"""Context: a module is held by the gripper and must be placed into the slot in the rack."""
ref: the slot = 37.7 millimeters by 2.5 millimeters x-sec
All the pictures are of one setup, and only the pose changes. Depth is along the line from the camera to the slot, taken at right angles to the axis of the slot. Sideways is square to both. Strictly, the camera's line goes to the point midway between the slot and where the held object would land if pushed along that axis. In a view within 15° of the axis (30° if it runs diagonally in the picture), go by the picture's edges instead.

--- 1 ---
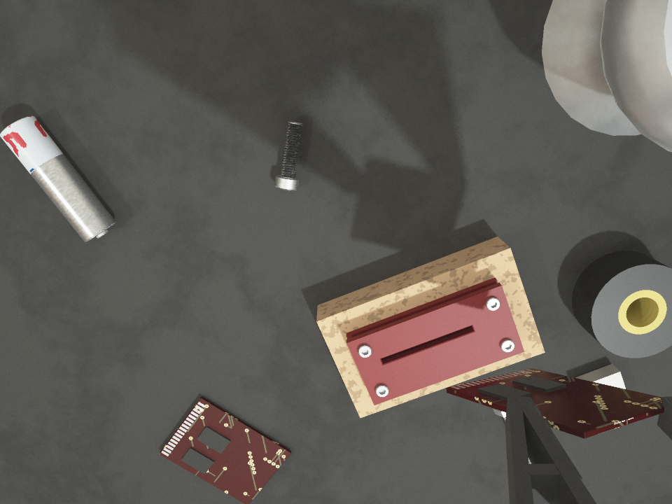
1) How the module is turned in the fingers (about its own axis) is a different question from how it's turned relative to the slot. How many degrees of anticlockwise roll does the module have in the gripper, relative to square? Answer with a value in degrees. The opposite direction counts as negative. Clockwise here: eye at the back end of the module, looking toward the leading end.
+4
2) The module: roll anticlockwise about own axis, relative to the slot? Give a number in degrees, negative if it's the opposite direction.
-22
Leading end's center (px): (490, 379)
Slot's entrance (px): (427, 345)
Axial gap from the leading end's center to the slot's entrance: 35.8 mm

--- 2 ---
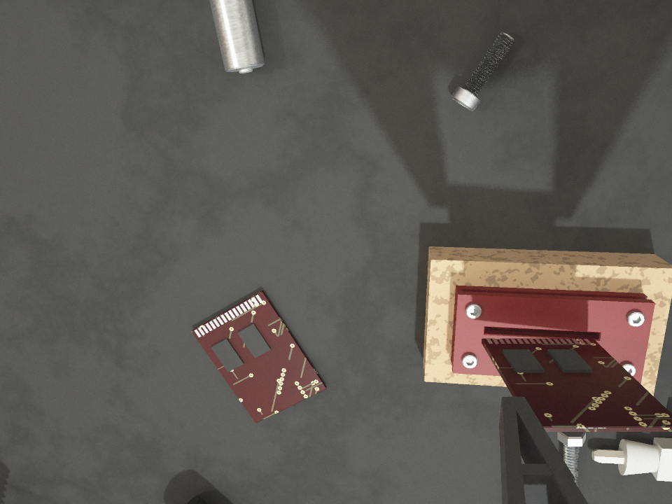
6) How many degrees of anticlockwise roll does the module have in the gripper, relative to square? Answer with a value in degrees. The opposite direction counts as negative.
0
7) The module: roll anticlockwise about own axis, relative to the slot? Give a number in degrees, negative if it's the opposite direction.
0
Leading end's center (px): (537, 340)
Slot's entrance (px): (541, 333)
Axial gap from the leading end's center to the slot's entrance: 6.1 mm

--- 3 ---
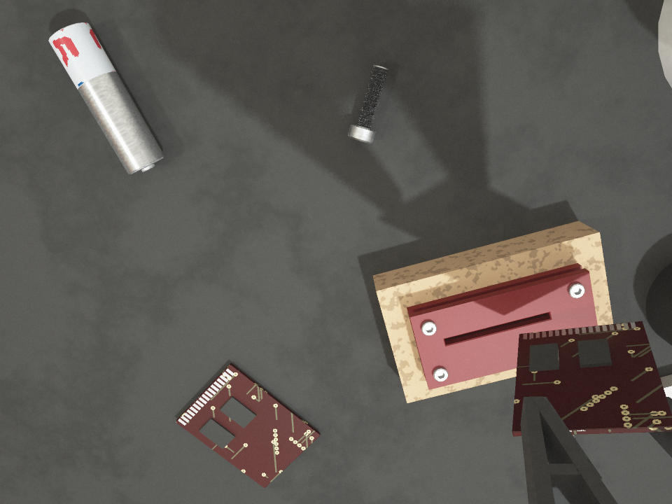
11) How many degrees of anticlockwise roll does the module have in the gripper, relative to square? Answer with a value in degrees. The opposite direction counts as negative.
+19
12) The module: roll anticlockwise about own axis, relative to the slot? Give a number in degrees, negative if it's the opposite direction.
+2
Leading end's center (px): (578, 329)
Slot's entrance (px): (497, 329)
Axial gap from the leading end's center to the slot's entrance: 15.5 mm

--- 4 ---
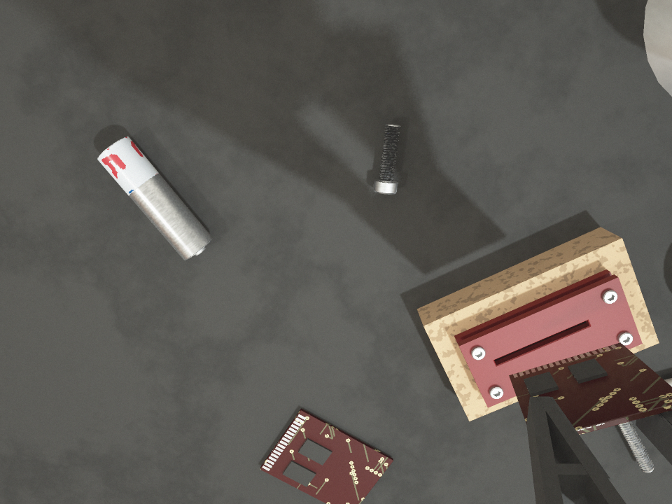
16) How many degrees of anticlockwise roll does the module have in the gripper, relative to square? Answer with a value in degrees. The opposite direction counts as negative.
+21
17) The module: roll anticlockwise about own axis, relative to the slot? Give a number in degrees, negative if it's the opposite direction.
-4
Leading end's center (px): (564, 361)
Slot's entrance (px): (541, 343)
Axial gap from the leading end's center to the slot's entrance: 26.2 mm
